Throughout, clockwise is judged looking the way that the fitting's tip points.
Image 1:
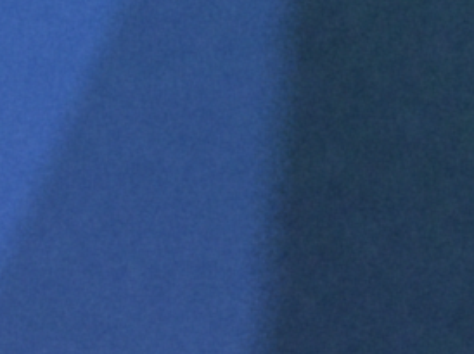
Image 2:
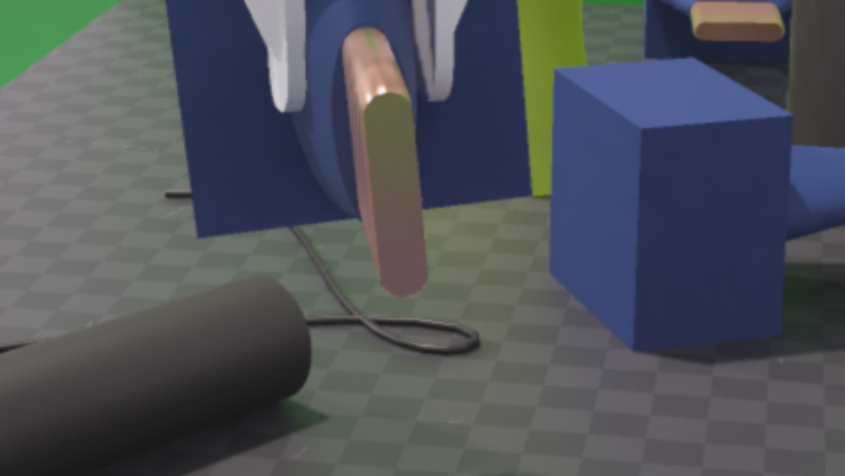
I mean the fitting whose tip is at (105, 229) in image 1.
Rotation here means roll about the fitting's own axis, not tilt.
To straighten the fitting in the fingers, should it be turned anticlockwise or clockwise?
anticlockwise
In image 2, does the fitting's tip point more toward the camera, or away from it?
toward
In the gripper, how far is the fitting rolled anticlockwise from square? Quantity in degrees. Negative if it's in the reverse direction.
-6
